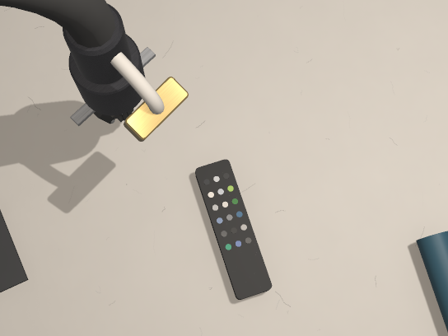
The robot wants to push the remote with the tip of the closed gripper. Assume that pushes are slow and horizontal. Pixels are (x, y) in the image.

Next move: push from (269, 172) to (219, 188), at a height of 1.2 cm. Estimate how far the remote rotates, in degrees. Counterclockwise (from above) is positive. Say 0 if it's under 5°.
20
